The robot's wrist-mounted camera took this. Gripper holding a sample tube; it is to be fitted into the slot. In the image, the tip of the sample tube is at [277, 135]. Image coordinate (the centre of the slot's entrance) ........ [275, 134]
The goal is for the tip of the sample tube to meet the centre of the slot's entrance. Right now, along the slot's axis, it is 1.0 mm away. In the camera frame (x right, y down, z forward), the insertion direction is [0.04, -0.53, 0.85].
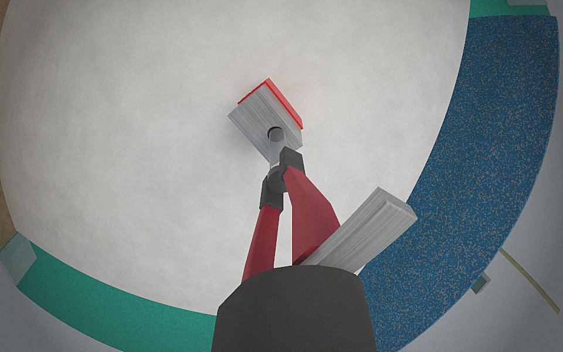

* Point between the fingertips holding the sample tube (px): [281, 168]
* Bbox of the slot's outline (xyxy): [267, 126, 284, 142]
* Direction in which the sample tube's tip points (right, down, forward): [-0.06, -0.58, 0.81]
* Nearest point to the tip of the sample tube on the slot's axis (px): [275, 134]
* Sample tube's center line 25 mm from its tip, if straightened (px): [275, 145]
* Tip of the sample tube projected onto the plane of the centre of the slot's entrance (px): [277, 135]

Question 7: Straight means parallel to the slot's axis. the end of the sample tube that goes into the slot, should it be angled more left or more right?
right

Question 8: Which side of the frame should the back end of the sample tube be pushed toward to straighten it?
Left

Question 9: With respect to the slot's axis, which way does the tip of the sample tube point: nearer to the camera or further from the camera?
Nearer

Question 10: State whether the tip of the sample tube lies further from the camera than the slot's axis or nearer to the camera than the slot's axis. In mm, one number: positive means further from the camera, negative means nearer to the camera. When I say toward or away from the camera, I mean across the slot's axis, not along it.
0.4

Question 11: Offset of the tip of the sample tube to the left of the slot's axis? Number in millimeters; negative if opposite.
-1.7

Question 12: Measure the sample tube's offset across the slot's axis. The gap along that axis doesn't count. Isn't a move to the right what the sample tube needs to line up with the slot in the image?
No
